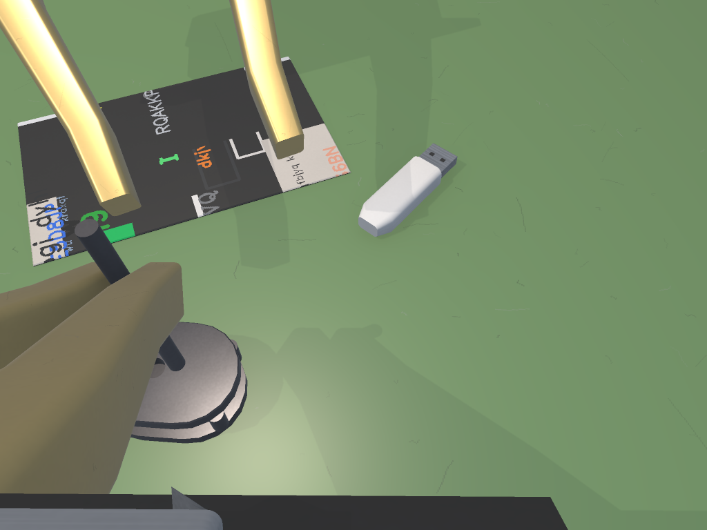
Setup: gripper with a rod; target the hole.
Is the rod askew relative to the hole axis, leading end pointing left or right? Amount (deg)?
3° right
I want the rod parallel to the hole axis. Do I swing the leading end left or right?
left
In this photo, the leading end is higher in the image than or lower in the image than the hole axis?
lower
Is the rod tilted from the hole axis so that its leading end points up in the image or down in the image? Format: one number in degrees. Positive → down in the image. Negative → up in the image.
2
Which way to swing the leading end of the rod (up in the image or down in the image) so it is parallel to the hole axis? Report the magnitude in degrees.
2° up
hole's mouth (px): [153, 367]
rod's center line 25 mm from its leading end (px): [146, 318]
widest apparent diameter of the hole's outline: 24 px
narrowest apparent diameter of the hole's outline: 19 px
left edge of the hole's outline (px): [142, 367]
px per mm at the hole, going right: 3.4
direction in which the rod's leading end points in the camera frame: [0.06, 0.59, 0.81]
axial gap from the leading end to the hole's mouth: 7.9 mm
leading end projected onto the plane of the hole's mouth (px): [183, 375]
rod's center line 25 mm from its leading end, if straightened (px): [151, 320]
